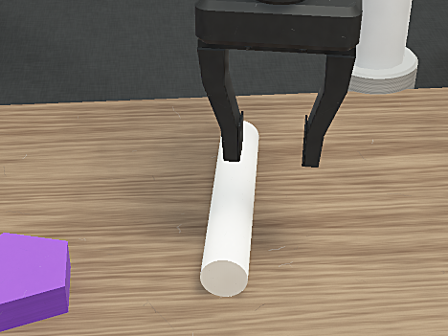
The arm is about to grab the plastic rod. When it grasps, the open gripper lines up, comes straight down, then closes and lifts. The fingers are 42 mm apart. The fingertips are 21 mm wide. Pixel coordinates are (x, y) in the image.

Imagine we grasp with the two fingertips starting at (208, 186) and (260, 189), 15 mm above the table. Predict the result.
It's held firmly, and lifts cleanly.
